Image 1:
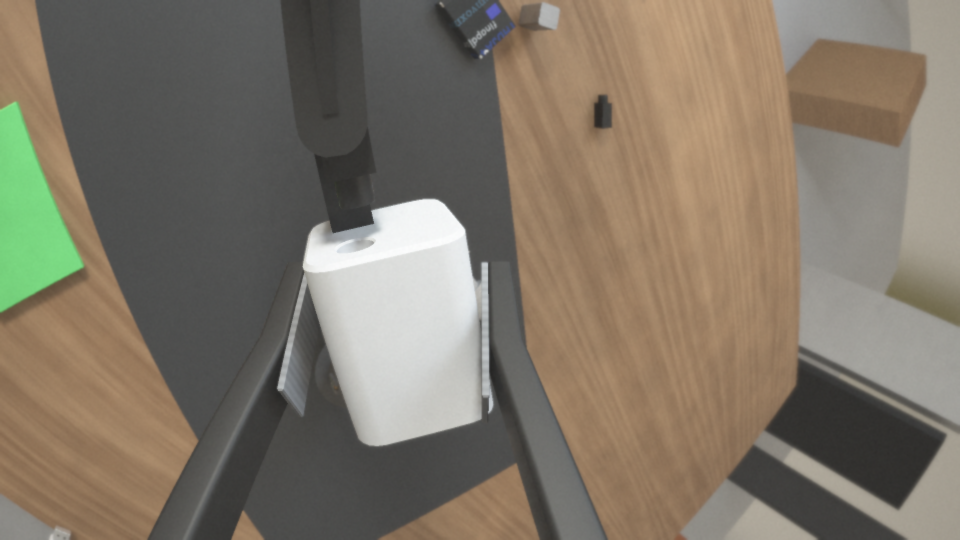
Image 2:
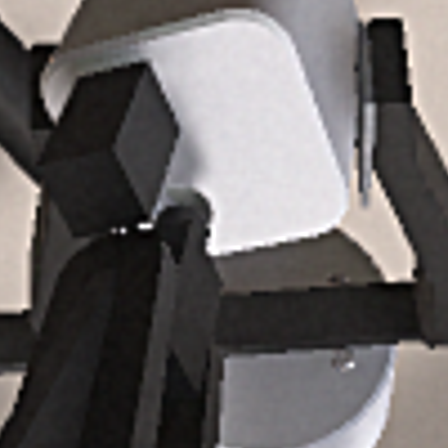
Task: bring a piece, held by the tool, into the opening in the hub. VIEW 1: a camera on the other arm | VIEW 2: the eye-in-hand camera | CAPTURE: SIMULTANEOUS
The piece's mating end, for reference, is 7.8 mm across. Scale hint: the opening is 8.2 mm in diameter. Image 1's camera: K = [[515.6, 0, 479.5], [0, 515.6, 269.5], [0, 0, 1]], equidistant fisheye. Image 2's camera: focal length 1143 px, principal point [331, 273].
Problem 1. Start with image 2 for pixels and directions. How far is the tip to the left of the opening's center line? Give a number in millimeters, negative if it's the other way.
-0.5
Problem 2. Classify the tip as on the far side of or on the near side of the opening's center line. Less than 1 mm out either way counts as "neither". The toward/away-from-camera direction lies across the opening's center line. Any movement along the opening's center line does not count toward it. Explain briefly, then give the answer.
Image 2: tip at [180, 227], opening at [181, 210]
Image 1: tip at [357, 203], opening at [354, 245]
Let g be the gap along the axis, d the offset away from image 2's camera, and s the offset to the right in image 2
s ≈ 0.5 mm
In image 2 it looks 2.2 mm out along the axis: 0.62 g + 0.78 d = 2.2
In image 1 it looks 8.3 mm out along the axis: 0.95 g - 0.24 d - 0.18 s = 8.3
Solving: g = 7.9 mm, d = -3.5 mm
Answer: near side
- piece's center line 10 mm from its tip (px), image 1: [348, 157]
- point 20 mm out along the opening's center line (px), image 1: [333, 151]
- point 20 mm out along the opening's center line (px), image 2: [153, 305]
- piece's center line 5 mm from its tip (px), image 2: [174, 251]
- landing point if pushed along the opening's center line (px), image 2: [191, 192]
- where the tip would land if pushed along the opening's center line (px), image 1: [365, 238]
